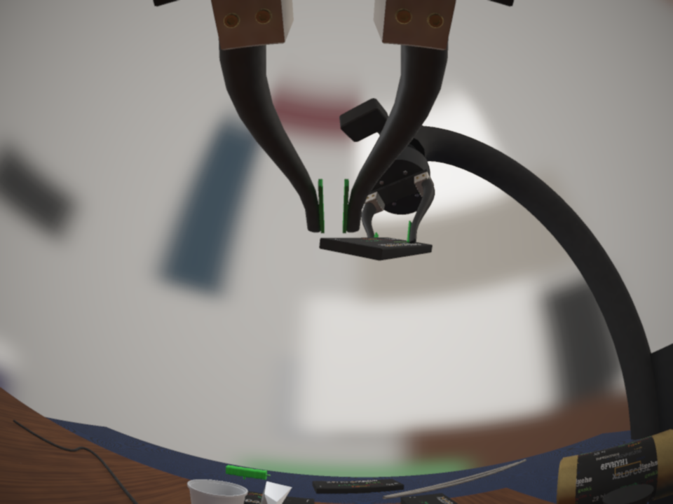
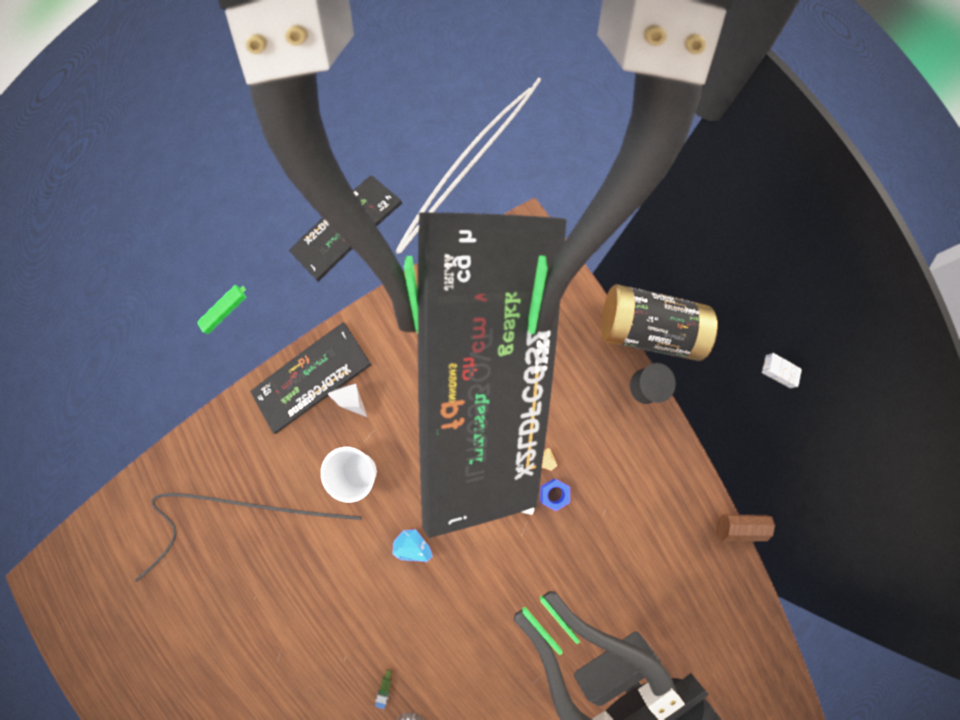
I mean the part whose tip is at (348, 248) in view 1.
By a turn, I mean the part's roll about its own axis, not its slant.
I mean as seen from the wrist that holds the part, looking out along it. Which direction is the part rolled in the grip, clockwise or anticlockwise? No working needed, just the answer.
Anticlockwise
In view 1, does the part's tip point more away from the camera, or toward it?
Toward
